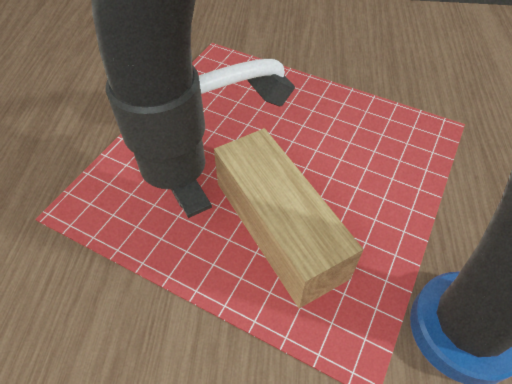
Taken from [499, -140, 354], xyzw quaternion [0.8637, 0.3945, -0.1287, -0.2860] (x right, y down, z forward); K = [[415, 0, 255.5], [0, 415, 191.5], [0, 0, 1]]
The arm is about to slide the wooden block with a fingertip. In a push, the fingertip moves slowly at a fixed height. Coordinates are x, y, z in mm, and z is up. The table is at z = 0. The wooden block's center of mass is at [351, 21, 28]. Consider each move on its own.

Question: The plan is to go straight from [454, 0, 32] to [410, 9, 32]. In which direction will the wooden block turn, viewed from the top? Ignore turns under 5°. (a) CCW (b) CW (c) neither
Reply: c

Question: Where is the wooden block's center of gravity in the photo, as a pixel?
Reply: [280, 212]

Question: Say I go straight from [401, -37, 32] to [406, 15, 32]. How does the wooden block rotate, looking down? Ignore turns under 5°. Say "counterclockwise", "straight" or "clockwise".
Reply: counterclockwise

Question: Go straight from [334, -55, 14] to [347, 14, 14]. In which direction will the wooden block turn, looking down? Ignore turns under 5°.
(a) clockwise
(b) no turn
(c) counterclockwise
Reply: b

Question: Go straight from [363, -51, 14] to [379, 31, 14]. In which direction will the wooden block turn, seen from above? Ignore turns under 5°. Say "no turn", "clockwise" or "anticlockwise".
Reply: anticlockwise
